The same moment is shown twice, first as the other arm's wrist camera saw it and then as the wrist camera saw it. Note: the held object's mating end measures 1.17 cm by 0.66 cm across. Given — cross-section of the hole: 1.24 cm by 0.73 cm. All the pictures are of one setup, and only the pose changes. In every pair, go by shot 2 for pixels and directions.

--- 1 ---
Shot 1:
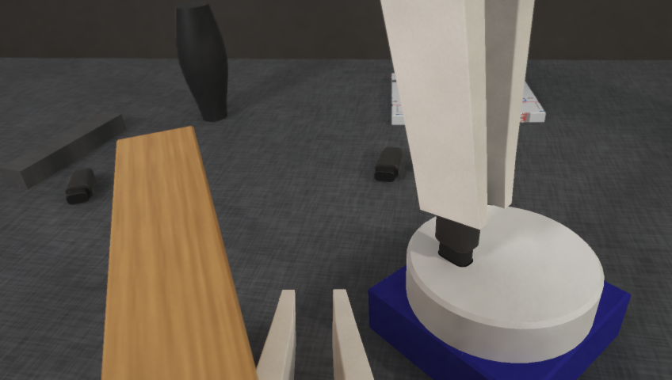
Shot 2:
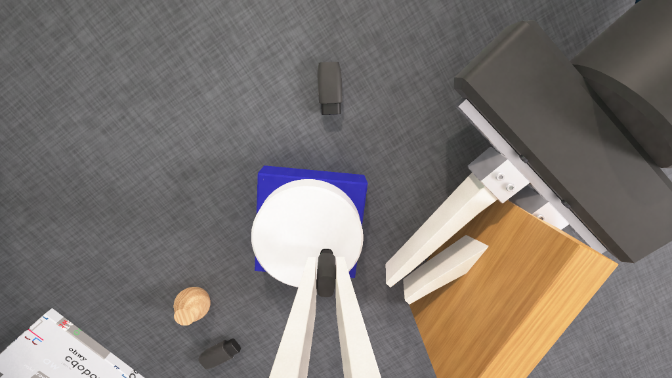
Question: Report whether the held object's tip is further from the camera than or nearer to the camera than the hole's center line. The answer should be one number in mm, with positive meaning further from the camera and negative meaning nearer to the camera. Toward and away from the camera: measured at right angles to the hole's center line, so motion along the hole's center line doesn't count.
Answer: 0
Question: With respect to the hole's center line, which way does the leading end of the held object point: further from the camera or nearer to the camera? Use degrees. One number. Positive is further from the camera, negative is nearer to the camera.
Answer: 1
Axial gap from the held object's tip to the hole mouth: 0 mm

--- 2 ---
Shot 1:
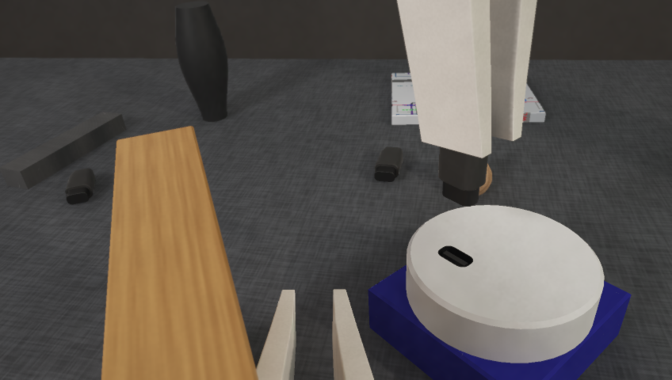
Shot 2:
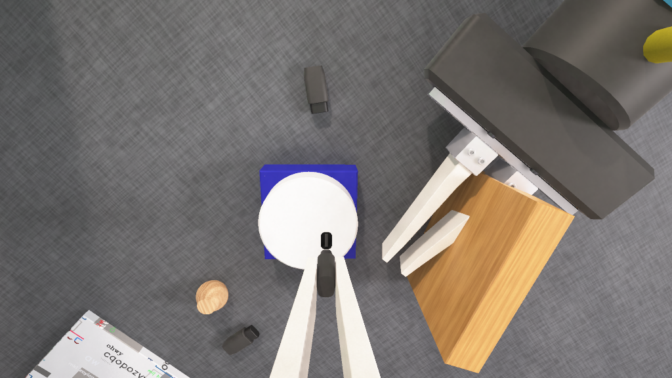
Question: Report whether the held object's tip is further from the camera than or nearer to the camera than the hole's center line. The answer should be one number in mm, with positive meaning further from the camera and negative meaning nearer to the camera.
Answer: 0
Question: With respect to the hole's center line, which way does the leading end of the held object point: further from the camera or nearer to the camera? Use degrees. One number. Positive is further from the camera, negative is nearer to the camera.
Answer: 0
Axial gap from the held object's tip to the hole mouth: 24 mm

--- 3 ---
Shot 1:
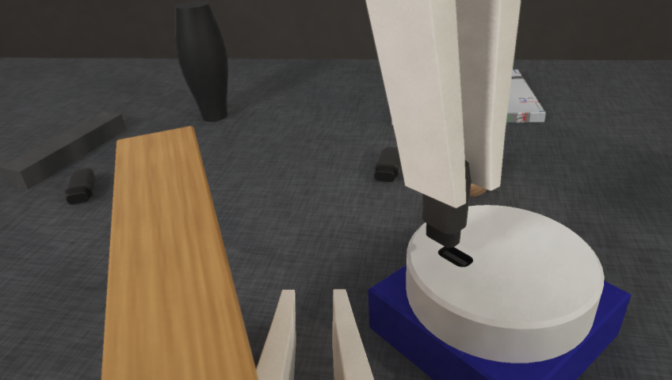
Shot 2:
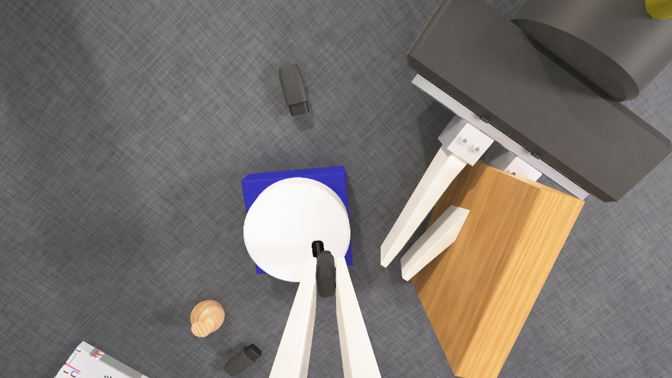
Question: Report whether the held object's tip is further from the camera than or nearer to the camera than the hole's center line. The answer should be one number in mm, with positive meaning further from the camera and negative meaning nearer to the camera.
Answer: 1
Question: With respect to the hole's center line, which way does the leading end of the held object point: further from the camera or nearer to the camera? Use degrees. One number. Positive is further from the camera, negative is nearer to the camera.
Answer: 1
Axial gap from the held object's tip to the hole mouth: 9 mm
